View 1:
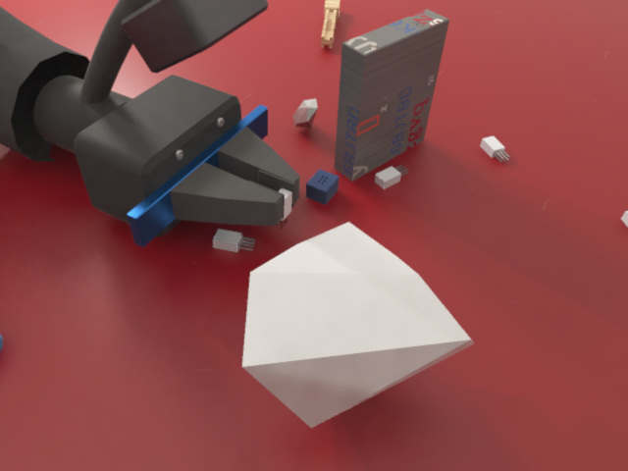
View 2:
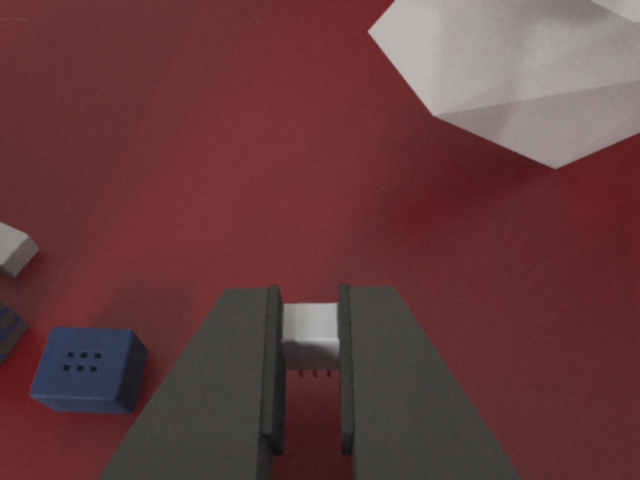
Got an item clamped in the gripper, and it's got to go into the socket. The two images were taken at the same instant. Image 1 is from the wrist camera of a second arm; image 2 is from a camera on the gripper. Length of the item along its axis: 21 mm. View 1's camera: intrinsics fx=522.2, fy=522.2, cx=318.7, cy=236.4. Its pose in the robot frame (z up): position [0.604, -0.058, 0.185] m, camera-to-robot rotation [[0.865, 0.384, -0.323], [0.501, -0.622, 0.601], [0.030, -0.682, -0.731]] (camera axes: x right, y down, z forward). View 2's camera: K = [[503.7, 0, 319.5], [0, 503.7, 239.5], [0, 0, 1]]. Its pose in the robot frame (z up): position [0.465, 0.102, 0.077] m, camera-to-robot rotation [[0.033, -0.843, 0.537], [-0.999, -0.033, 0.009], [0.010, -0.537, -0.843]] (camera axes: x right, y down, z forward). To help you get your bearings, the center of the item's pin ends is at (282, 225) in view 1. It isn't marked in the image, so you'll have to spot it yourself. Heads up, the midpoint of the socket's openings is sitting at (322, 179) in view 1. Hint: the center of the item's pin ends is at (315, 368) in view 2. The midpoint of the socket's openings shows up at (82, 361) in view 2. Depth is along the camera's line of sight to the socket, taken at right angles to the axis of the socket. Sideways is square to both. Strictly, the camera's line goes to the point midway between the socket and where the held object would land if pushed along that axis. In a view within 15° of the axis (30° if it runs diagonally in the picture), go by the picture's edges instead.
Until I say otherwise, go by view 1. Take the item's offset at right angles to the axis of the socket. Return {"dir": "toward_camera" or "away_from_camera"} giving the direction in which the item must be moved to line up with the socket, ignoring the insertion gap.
{"dir": "away_from_camera"}

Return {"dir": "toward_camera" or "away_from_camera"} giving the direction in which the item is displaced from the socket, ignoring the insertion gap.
{"dir": "toward_camera"}

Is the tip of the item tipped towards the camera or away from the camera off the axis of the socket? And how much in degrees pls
2 deg towards

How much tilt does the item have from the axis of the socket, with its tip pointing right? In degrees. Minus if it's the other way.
-2

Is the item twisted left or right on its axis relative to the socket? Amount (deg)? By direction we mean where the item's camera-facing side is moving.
2 deg right

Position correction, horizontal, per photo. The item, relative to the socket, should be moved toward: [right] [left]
Right
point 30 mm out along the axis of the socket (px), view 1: (324, 137)
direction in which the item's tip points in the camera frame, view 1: [-0.06, 0.70, 0.71]
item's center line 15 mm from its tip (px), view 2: (311, 337)
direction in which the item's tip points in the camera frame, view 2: [0.03, 0.55, 0.84]
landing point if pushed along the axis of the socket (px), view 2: (315, 368)
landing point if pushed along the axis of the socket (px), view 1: (282, 225)

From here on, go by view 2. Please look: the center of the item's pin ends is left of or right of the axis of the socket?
right

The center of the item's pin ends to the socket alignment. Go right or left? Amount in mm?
34.9 mm left
